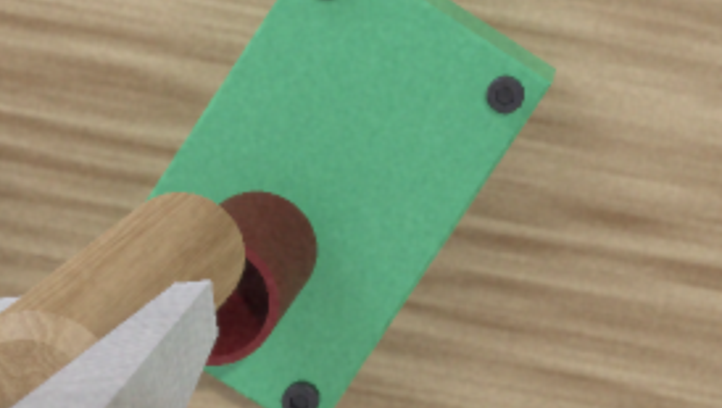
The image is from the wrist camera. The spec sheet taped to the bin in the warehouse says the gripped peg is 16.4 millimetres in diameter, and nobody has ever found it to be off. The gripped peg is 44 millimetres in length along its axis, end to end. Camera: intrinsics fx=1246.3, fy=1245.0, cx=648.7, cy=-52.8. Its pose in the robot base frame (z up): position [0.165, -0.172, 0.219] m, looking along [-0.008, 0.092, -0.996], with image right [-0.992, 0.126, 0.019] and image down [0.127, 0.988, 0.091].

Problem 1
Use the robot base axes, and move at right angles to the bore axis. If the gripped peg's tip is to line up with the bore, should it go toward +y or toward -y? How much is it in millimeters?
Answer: 14.4 mm +y
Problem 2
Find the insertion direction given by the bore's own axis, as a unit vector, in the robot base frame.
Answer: [0.00, 0.00, -1.00]
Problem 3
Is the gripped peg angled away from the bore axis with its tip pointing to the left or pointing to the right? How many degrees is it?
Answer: 0°
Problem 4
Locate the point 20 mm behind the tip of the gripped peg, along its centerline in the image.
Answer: [125, 306]
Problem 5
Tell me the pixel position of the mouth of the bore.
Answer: [211, 301]
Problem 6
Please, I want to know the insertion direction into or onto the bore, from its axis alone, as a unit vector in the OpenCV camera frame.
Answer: [-0.02, -0.09, 1.00]
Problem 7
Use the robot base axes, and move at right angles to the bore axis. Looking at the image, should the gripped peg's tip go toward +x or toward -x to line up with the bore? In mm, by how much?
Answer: 5.9 mm +x
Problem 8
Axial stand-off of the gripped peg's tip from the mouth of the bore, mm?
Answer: 20.6 mm
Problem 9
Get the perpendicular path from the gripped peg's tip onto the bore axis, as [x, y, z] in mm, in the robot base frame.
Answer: [5.9, 14.4, 0.0]
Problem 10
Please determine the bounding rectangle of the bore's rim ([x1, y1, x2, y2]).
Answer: [153, 245, 269, 356]
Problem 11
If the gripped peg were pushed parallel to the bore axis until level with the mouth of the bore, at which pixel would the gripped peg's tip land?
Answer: [235, 202]
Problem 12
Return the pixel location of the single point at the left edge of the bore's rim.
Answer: [153, 301]
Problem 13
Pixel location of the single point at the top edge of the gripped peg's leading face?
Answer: [185, 203]
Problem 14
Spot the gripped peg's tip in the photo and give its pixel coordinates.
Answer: [186, 248]
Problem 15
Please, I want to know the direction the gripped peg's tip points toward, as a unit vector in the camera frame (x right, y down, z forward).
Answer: [-0.02, -0.09, 1.00]
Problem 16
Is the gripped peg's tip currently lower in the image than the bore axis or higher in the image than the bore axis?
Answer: higher
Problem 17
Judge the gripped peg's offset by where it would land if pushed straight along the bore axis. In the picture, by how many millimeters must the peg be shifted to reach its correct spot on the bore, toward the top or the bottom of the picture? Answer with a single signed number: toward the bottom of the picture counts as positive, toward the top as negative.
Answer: +15.0 mm
